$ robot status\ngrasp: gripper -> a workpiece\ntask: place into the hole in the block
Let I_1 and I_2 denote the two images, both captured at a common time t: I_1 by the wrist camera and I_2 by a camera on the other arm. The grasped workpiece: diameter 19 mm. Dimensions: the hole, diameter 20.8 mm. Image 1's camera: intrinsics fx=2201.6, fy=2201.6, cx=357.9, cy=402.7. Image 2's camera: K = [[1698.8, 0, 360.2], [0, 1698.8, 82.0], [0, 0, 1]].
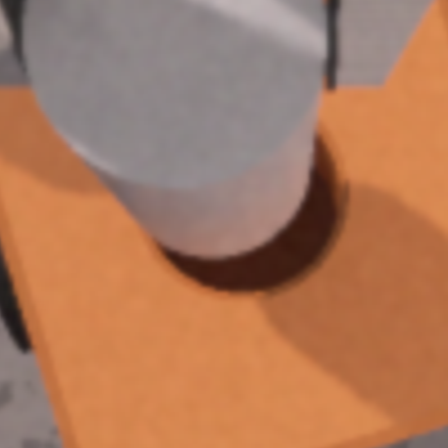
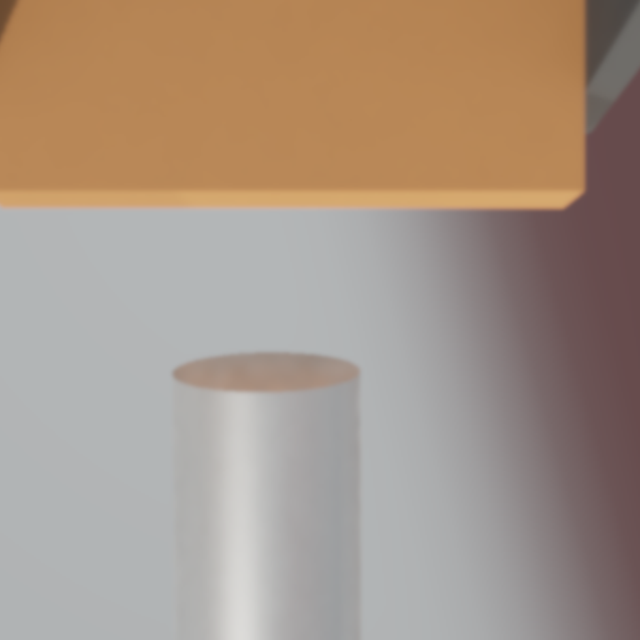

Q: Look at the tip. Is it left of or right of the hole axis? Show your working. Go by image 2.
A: Tip at (266, 371), hole at (284, 188)
Gap along the axis ≈ 18.4 mm
Pushed straight in, it lands at (266, 189)
Its miss has a component of 18.4 px left
Scale that way ≈ 9.9 px/mm
Offset = 18.4 / 9.9 = 1.9 mm
Answer: left
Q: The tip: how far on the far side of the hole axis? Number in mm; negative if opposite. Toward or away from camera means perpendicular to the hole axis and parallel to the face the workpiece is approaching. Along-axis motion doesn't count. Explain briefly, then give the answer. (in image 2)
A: Tip at (266, 371), hole at (284, 188)
Gap along the axis ≈ 18.4 mm
Pushed straight in, it lands at (266, 189)
Its miss has a component of 1.3 px toward the camera
Scale that way ≈ 0.77 px/mm
Offset = 1.3 / 0.77 = 1.7 mm
Answer: -1.7
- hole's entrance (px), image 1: (240, 193)
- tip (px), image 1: (211, 158)
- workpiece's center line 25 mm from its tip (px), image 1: (202, 127)
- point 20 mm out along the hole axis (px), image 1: (234, 169)
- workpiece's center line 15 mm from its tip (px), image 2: (267, 518)
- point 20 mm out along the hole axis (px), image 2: (284, 384)
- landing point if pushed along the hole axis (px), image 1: (219, 181)
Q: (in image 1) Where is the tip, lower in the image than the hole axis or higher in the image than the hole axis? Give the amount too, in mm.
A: 1.2 mm higher
